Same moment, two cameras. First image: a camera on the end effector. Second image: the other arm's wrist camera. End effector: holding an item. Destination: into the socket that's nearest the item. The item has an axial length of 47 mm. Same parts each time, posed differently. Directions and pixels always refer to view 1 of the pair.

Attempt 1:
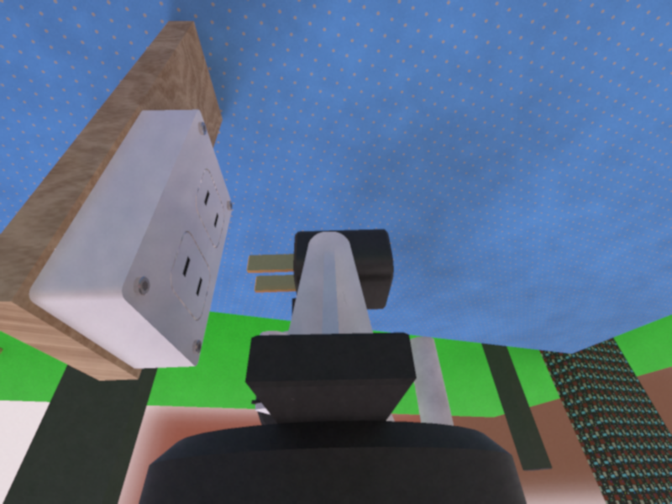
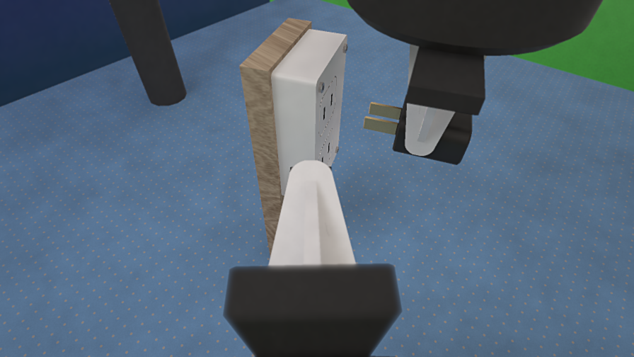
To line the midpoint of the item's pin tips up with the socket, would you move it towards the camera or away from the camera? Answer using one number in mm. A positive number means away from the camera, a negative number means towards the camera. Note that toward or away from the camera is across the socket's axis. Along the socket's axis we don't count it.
0
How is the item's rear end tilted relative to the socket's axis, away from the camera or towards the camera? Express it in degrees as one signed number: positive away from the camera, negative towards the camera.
0
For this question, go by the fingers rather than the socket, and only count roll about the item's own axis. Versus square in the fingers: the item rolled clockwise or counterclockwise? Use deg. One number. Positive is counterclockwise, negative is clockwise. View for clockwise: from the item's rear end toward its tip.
0
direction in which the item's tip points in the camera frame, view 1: [-1.00, 0.03, -0.03]
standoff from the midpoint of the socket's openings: 20 mm

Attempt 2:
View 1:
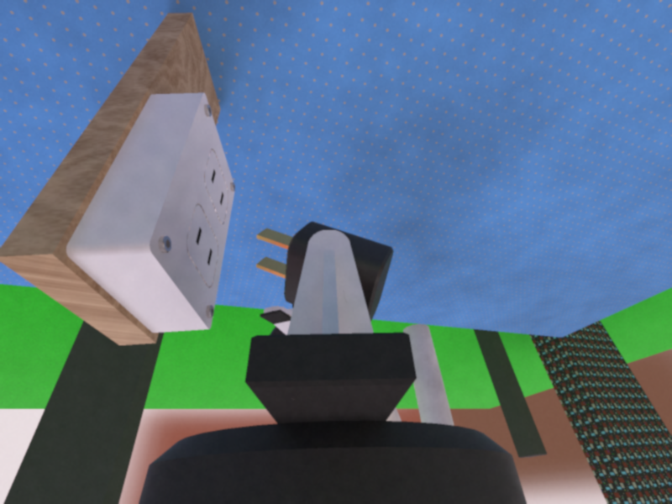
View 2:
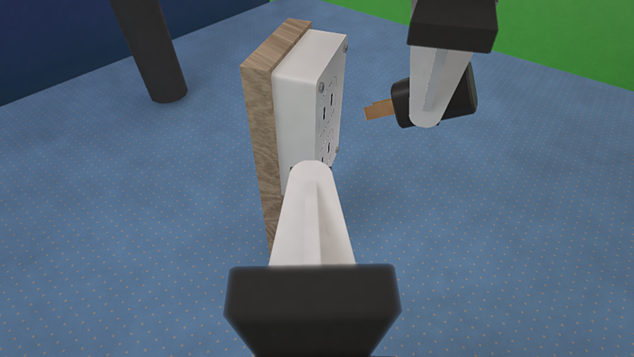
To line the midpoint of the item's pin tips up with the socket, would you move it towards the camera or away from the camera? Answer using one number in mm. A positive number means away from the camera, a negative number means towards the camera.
1
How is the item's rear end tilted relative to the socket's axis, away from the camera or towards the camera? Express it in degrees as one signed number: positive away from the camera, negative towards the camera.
-19
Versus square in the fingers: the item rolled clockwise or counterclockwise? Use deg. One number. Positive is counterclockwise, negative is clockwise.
-22
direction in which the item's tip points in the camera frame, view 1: [-0.91, -0.31, 0.26]
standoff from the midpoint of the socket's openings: 21 mm

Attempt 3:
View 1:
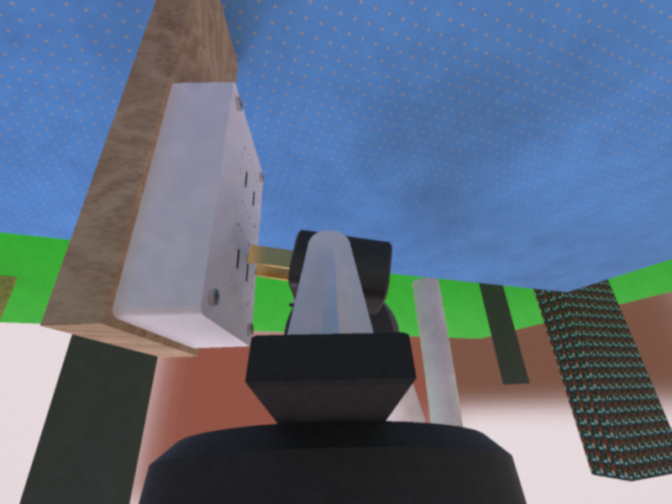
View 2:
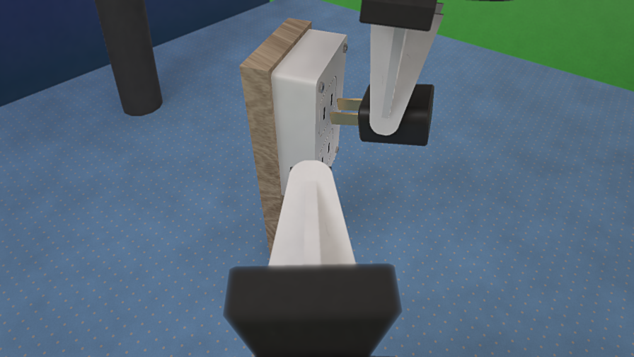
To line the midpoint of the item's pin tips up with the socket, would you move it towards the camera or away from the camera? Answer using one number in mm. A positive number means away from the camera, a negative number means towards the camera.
-1
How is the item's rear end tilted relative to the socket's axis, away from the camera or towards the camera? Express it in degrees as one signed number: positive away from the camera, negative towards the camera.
-4
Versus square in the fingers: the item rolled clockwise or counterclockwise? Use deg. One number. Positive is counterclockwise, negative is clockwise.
13
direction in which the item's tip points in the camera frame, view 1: [-0.99, -0.14, 0.05]
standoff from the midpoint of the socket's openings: 3 mm
